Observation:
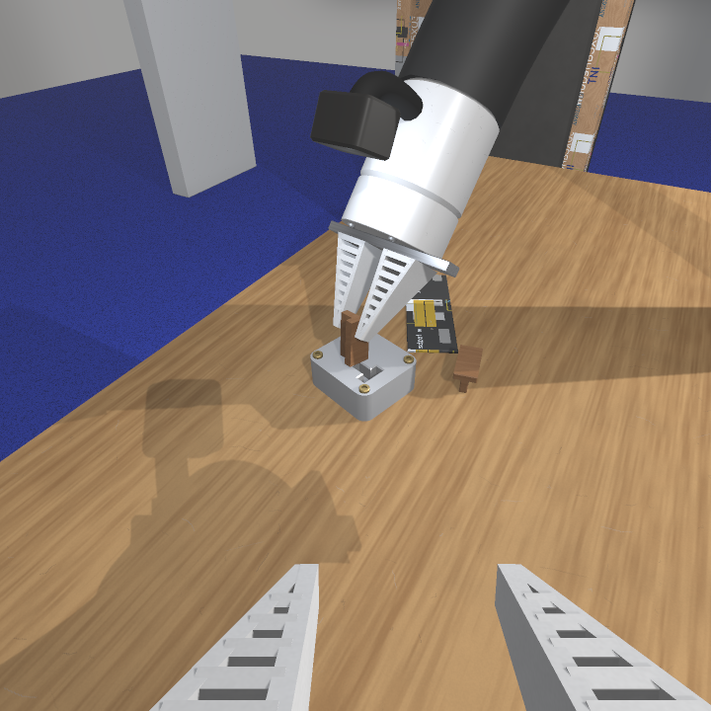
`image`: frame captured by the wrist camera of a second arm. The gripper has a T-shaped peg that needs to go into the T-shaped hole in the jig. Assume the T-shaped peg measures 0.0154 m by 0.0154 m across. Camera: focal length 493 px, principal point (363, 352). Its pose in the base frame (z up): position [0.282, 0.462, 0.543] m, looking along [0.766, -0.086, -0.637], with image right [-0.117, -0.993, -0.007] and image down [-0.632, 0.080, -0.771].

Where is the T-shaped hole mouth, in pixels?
(364, 369)
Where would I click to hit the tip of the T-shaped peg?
(351, 358)
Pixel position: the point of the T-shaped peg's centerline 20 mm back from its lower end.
(352, 331)
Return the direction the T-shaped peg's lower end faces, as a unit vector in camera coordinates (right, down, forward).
[-0.05, 0.87, 0.50]
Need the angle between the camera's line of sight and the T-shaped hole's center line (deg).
48
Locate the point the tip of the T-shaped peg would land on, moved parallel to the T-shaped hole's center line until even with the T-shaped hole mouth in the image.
(351, 360)
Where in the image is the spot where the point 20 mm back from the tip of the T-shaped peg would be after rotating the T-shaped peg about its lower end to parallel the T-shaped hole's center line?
(350, 334)
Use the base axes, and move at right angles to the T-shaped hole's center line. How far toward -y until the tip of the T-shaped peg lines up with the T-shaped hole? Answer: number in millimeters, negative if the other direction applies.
8
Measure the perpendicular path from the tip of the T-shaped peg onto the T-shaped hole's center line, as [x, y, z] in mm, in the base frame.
[-10.1, -7.6, 0.0]
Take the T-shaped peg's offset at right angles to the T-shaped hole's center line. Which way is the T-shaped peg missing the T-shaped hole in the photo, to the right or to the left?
It's missing it to the left.
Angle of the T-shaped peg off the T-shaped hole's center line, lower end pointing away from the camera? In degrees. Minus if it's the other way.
-10
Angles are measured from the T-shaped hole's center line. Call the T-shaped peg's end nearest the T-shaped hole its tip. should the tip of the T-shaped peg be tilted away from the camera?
yes
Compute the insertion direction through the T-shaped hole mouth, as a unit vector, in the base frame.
[0.00, 0.00, -1.00]
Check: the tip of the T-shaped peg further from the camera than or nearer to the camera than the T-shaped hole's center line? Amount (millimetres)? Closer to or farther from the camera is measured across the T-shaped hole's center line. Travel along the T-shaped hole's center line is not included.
9 mm further
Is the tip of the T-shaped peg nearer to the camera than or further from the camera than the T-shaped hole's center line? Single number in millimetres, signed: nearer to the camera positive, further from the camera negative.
-9
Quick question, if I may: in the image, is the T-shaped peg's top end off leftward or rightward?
It is off 3° rightward.
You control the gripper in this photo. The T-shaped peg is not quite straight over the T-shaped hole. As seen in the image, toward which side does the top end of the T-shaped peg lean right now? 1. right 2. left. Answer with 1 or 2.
1
